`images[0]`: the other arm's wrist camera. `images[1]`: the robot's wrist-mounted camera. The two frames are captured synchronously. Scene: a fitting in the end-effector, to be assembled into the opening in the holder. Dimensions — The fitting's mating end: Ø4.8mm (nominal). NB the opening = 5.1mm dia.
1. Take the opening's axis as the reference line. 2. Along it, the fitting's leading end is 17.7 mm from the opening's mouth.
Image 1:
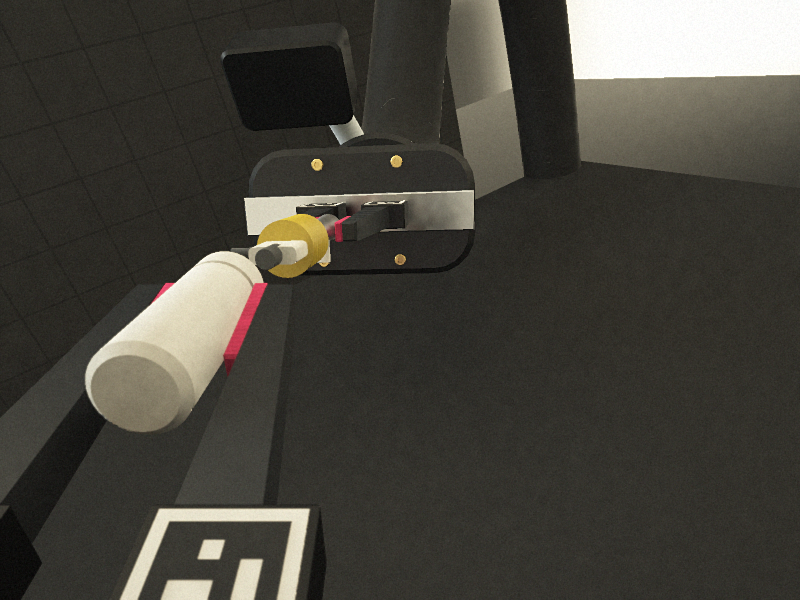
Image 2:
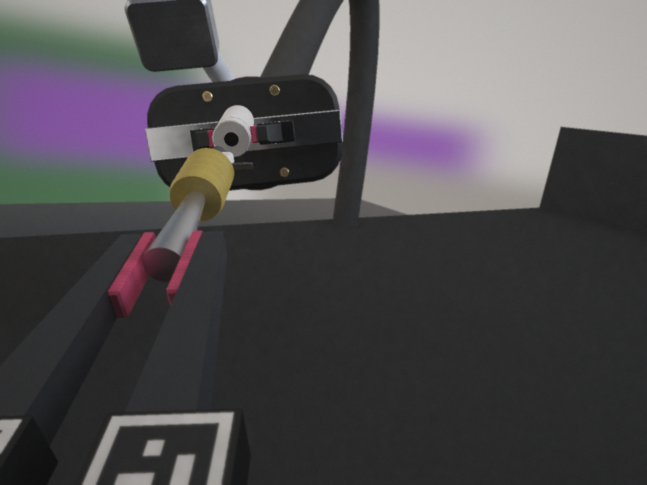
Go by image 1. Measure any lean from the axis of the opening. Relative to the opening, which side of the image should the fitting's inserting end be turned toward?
Right

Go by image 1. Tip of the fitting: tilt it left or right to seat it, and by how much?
Right by 6°

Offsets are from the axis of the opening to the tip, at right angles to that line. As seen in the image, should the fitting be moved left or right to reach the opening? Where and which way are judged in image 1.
Left

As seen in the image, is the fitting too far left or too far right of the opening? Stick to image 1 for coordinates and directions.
Too far right

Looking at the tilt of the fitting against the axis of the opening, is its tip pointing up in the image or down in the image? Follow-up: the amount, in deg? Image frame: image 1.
Up, 7°
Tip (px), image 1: (265, 259)
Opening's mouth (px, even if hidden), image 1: (229, 284)
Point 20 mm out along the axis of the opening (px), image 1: (254, 254)
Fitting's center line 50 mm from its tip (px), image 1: (319, 231)
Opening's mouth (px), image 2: (231, 139)
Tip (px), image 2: (218, 152)
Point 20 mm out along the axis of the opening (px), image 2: (226, 152)
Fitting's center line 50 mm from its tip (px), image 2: (179, 232)
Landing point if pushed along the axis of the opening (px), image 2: (223, 141)
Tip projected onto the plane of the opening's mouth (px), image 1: (243, 287)

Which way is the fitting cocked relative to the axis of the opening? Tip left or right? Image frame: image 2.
Right

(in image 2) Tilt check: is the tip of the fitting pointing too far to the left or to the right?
right
